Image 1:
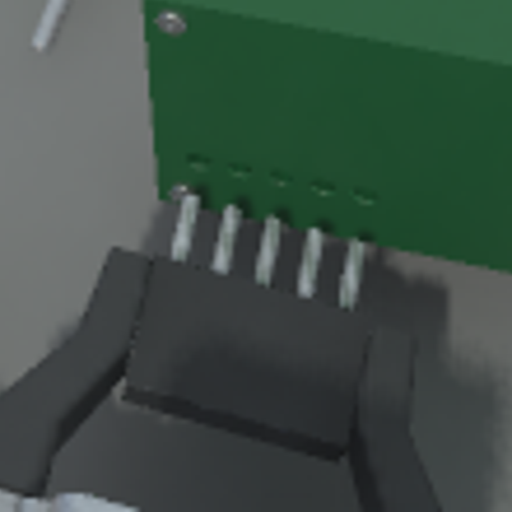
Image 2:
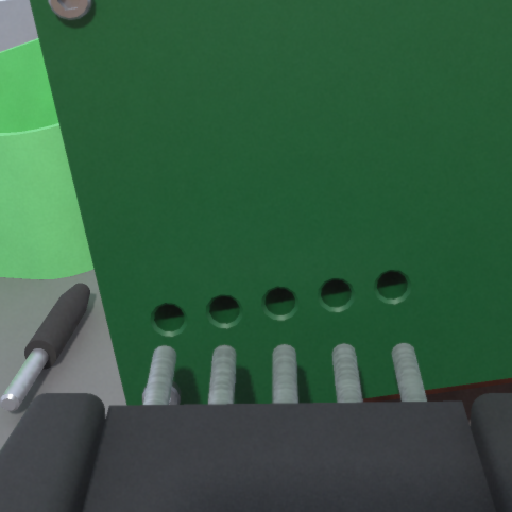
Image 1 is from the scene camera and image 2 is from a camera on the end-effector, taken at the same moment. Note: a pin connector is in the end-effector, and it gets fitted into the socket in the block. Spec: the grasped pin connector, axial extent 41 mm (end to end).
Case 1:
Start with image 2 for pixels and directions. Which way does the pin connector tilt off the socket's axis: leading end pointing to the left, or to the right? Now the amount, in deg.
Left, 1°
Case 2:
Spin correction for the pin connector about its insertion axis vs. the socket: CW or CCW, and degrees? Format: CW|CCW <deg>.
CCW 9
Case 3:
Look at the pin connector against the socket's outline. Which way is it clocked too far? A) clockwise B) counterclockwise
A
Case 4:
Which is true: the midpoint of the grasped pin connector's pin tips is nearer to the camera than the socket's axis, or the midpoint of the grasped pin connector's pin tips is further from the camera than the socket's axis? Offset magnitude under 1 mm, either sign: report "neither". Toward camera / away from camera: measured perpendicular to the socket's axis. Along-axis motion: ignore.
Further
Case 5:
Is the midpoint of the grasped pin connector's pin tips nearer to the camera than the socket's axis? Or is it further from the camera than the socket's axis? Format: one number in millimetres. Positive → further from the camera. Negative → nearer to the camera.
3.7
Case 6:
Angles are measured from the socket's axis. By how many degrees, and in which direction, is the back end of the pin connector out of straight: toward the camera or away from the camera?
6°, away from the camera
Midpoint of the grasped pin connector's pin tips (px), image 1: x=274, y=221
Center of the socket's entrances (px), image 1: x=281, y=178
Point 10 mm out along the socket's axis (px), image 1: x=271, y=223
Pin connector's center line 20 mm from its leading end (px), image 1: x=254, y=318
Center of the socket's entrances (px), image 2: x=280, y=303
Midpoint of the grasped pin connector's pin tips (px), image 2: x=284, y=354
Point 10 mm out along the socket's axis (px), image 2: x=279, y=340
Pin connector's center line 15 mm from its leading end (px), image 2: x=286, y=433
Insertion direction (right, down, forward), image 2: [0.00, -0.26, 0.96]
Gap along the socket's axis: 7.2 mm
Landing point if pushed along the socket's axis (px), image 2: x=284, y=327
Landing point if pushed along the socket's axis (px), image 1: x=281, y=189
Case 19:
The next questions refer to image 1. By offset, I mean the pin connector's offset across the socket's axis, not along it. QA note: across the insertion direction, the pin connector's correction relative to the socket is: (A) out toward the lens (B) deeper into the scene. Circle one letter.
A
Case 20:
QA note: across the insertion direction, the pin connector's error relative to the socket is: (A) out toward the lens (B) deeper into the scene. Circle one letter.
B
